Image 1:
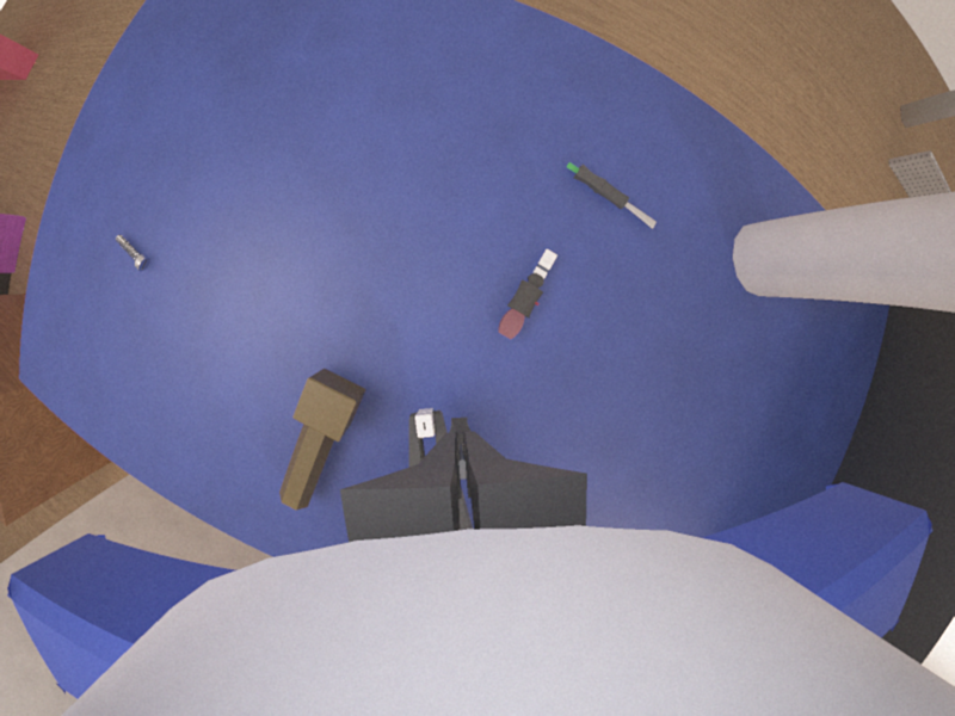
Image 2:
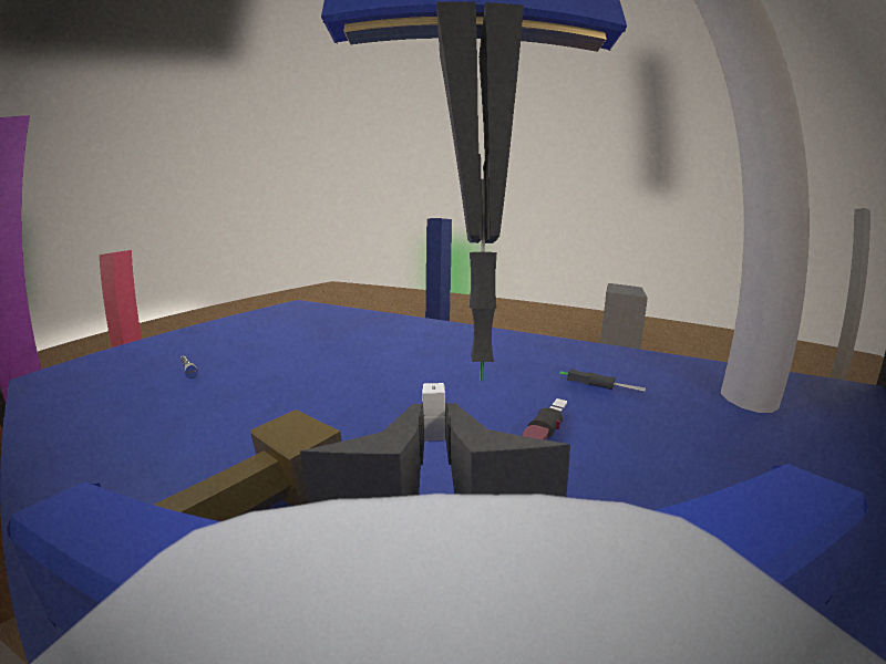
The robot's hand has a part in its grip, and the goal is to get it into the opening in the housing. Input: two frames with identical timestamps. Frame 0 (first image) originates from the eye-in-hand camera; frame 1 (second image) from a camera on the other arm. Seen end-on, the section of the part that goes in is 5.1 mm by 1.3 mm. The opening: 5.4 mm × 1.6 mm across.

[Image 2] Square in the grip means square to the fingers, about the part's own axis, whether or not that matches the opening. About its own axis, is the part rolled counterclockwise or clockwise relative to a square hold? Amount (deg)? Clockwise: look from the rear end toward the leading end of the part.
Unclear from this view: somewhere between 23° clockwise and 11° counterclockwise. I'd look again from closer, or from another side.
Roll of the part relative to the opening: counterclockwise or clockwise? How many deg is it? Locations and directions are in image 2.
Hard to tell from this view: probably between 30° clockwise and 4° counterclockwise. A closer look or another angle would help.
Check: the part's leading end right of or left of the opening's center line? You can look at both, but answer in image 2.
right
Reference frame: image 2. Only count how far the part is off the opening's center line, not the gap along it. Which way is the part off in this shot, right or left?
It's off to the right.
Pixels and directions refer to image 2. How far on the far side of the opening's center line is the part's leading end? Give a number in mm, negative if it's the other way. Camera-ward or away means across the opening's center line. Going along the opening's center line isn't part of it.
0.9
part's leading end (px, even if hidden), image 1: (459, 424)
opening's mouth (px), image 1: (424, 426)
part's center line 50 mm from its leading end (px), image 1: (461, 445)
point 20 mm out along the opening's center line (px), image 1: (421, 433)
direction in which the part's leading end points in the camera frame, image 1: [-0.05, -0.01, 1.00]
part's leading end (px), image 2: (481, 379)
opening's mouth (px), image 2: (433, 387)
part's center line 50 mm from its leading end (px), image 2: (483, 263)
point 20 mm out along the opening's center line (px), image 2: (432, 342)
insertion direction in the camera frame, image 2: [0.02, 0.99, 0.14]
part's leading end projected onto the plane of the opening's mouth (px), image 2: (481, 386)
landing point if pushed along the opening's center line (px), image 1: (459, 423)
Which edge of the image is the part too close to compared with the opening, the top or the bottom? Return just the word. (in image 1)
top
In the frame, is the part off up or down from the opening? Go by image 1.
up
